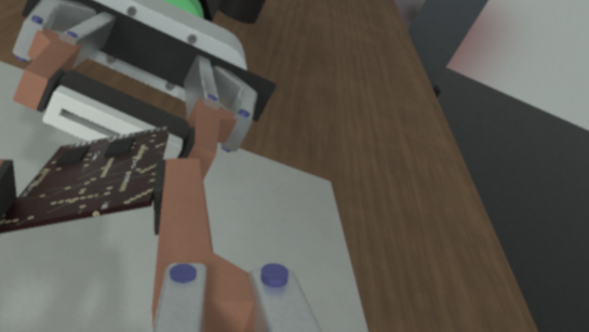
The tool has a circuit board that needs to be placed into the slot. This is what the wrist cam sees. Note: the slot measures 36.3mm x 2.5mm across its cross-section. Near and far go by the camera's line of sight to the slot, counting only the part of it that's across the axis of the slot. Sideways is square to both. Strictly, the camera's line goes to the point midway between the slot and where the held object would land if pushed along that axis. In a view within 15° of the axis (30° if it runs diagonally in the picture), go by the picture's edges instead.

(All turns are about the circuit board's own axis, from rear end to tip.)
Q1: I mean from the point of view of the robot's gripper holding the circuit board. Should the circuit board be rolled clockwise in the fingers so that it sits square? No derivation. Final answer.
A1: Yes

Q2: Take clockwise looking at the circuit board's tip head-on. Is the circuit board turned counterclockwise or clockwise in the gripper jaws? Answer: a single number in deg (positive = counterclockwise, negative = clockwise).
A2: -11

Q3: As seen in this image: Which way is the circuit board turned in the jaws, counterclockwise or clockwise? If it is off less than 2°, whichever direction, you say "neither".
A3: Counterclockwise

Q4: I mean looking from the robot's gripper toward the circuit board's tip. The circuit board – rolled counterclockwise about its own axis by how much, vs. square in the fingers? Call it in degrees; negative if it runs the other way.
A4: 11
